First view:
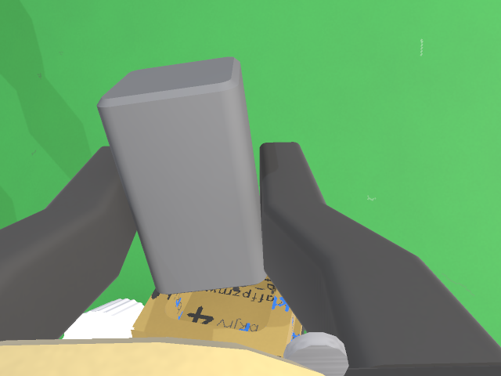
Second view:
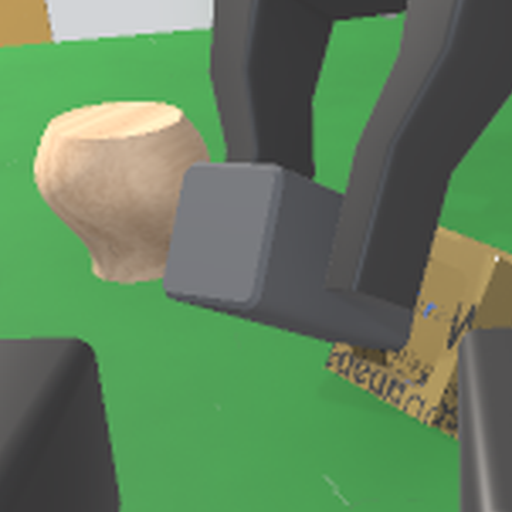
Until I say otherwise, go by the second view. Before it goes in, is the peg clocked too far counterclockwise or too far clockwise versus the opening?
counterclockwise
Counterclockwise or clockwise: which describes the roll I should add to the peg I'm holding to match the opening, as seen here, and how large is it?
Clockwise, 13°.
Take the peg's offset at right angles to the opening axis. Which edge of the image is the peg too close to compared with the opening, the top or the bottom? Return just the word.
top
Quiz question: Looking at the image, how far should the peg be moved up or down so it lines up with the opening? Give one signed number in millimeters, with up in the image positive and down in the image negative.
-3.6 mm
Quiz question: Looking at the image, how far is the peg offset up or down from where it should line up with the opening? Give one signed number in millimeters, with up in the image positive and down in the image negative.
+3.6 mm
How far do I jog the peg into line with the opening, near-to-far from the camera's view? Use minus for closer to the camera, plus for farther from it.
+1.5 mm
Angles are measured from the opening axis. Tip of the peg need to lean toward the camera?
Yes
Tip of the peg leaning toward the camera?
No
